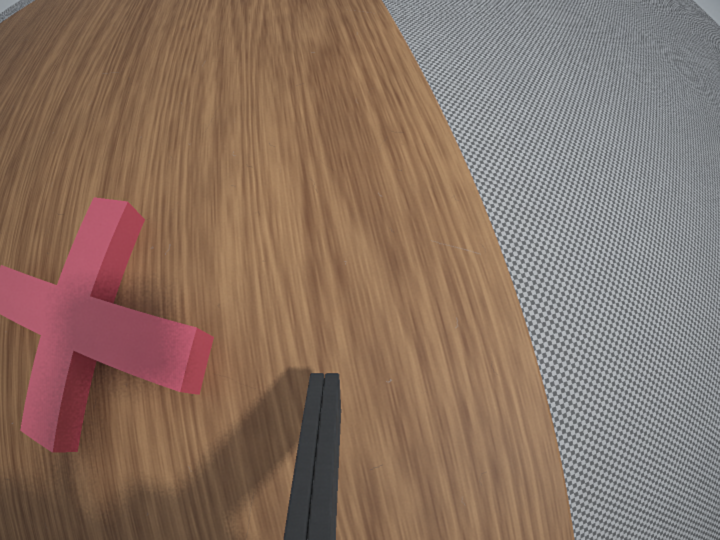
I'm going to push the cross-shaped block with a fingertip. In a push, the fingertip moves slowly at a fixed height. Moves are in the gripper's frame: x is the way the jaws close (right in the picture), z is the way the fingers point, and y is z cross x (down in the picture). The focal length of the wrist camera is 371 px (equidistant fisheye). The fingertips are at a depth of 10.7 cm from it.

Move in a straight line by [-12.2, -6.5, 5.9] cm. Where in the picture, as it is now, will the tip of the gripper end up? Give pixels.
[81, 178]

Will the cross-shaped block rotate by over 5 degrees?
Yes

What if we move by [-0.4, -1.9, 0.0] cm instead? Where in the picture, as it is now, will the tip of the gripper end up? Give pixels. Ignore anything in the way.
[309, 337]
